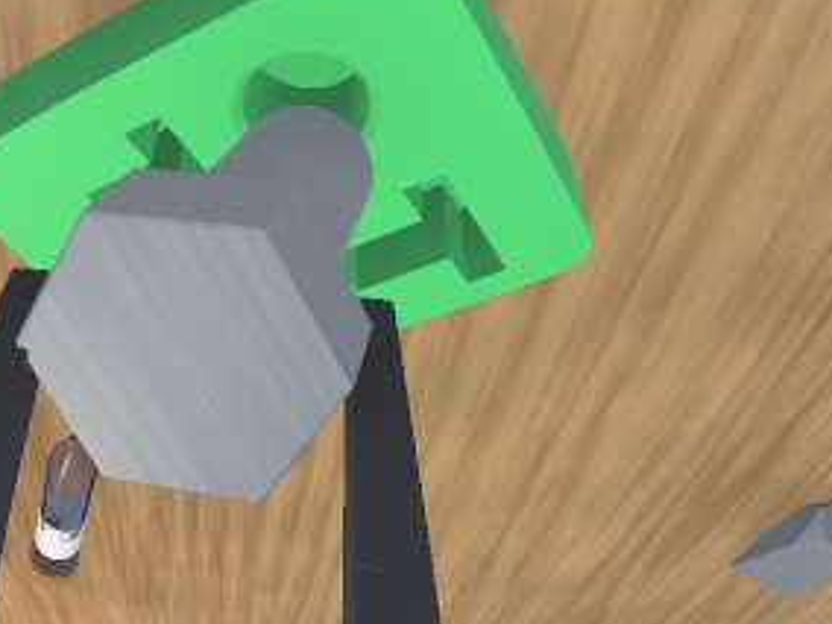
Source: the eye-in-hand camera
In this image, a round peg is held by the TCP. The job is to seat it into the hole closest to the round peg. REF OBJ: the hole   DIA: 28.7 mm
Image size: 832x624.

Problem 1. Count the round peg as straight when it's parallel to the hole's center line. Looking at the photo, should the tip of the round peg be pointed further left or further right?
It should be pointed further left.

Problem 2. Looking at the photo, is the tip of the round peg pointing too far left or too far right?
It's pointing too far right.

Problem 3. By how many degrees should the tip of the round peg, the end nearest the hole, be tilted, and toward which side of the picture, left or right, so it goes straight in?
11° to the left

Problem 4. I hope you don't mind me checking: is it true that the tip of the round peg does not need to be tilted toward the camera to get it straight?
No

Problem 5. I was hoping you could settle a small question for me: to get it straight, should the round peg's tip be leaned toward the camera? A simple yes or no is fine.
Yes
